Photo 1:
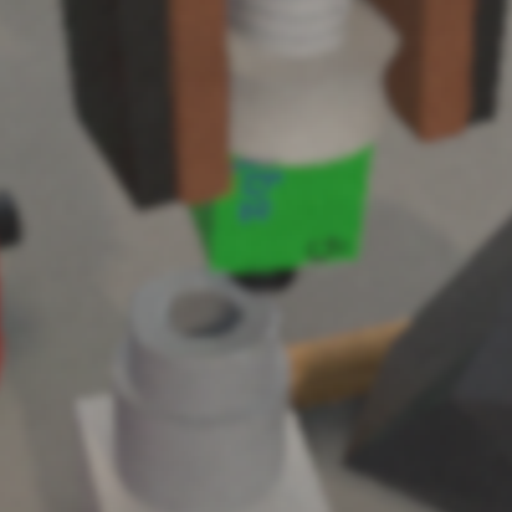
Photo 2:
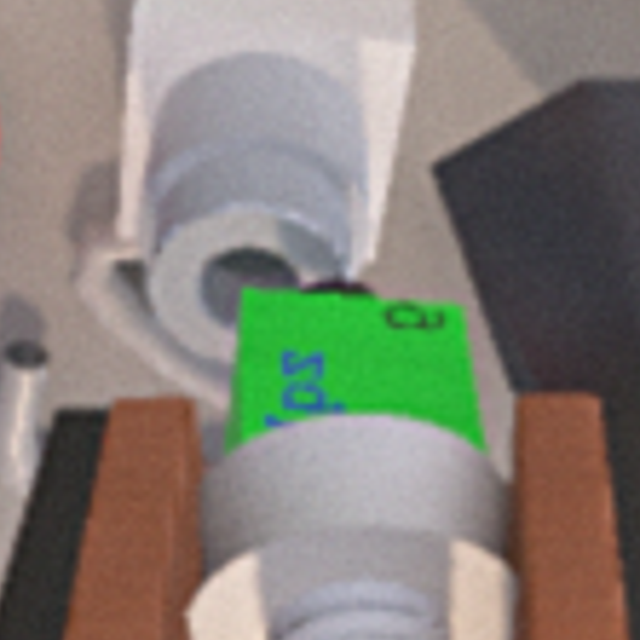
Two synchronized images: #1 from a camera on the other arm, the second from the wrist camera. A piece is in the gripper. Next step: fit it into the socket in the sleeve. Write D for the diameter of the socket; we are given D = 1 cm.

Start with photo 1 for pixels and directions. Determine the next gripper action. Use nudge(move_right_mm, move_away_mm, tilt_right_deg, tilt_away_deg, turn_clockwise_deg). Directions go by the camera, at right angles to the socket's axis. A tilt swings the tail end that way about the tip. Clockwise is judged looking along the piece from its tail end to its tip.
nudge(-7.7, -3.3, -3, 0, 0)
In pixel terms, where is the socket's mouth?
(202, 312)
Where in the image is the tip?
(262, 272)
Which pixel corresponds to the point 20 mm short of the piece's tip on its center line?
(274, 148)
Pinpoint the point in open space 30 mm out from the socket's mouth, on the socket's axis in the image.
(207, 123)
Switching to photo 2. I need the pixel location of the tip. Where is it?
(334, 315)
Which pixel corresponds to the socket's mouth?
(248, 290)
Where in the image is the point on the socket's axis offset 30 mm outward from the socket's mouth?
(235, 517)
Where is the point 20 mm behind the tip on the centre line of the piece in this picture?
(345, 468)
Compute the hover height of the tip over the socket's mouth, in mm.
4.2
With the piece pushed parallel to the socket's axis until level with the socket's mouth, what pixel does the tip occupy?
(334, 287)
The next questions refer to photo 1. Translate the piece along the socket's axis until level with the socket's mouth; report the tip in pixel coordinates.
(260, 298)
